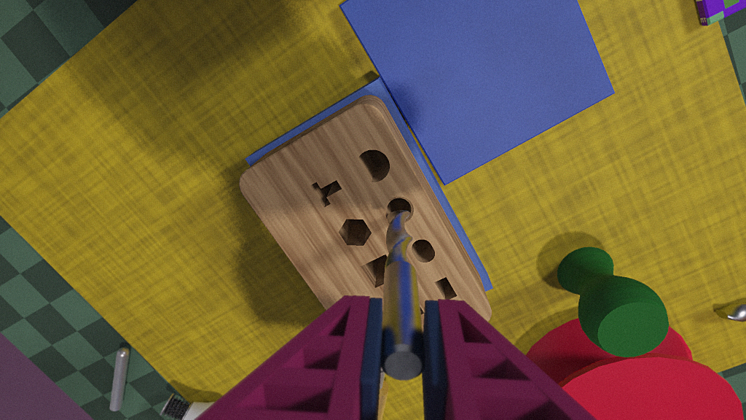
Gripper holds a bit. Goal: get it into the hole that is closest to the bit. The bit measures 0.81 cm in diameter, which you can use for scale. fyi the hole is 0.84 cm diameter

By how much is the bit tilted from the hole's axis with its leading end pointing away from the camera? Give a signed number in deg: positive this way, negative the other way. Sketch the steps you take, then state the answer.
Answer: If it were straight, the bit would be seen about 23° from end-on
It's seen about 21° from end-on
Its back end leans 23 - 21 = 2° closer to the camera, so its leading end points farther from the camera
Final answer: 2
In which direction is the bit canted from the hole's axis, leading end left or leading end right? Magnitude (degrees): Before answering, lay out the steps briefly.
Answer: Leading end at x=398, y=215
50 mm back along its center line: x=401, y=295
If it were straight, that would be at x=398, y=300
The difference has a component of 3.0 px right
At about 4.37 px/mm, that's 3.0 / 4.37 = 0.7 mm
Its back end leans asin(0.7 / 50) = 1° that way, so its leading end points left
Final answer: 1 degree left
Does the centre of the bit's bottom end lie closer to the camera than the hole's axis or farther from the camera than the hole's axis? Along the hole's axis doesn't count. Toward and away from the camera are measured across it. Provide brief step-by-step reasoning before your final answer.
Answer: Leading end at x=398, y=215, hole at x=399, y=210
Gap along the axis ≈ 1.2 mm
Pushed straight in, it lands at x=398, y=213
Its miss has a component of 3.6 px farther from the camera
Scale that way ≈ 2.69 px/mm
Offset = 3.6 / 2.69 = 1.3 mm
Final answer: Farther
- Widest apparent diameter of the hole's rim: 24 px
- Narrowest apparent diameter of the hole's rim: 22 px
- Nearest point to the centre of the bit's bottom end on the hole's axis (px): x=399, y=211
